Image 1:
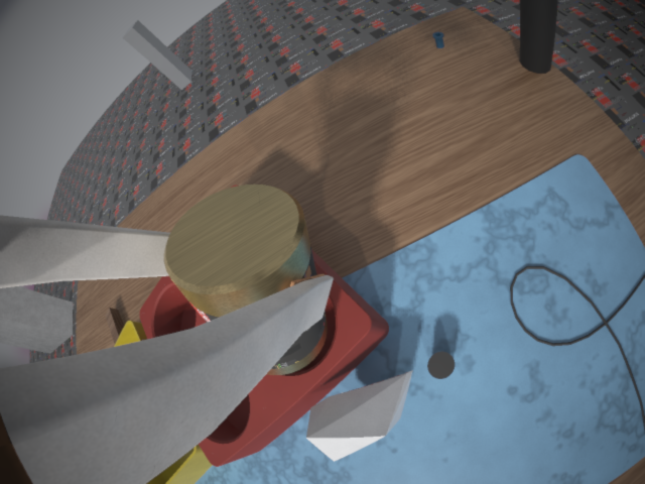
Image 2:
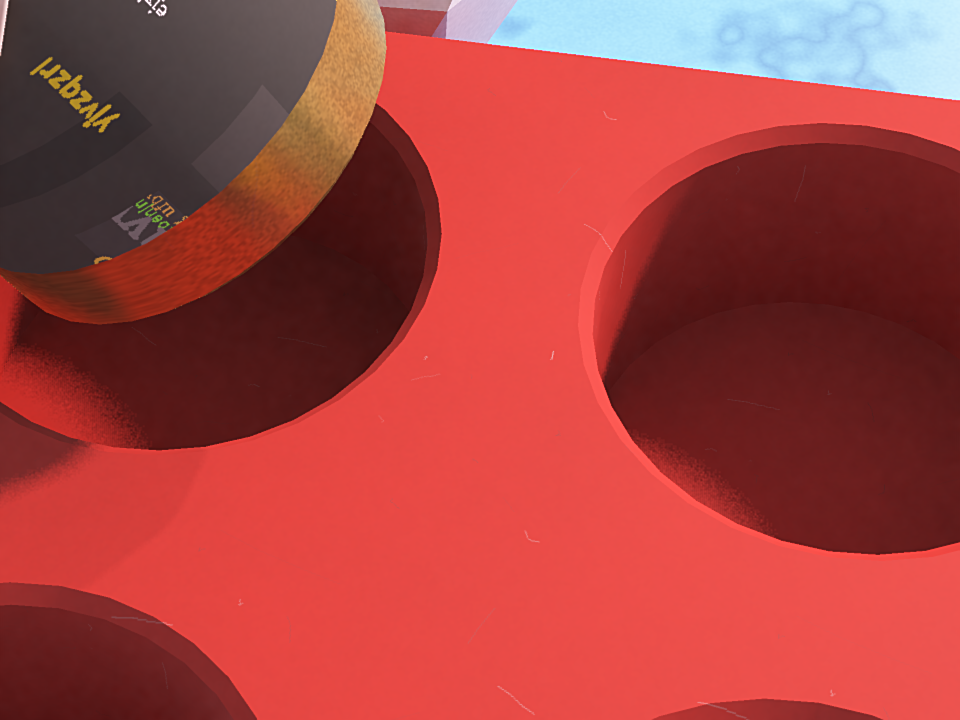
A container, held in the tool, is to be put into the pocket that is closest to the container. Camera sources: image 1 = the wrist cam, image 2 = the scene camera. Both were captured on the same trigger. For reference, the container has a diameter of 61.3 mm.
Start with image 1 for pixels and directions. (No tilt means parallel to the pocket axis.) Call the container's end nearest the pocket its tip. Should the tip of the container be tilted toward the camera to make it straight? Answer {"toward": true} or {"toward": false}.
{"toward": true}
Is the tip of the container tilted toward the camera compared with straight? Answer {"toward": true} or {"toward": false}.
{"toward": false}
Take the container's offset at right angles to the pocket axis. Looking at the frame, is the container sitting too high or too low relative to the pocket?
Too low
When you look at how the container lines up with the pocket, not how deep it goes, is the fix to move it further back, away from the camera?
Yes
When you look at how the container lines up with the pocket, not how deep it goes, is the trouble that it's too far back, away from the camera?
No
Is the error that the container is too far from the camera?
No
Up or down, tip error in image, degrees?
Down 24°
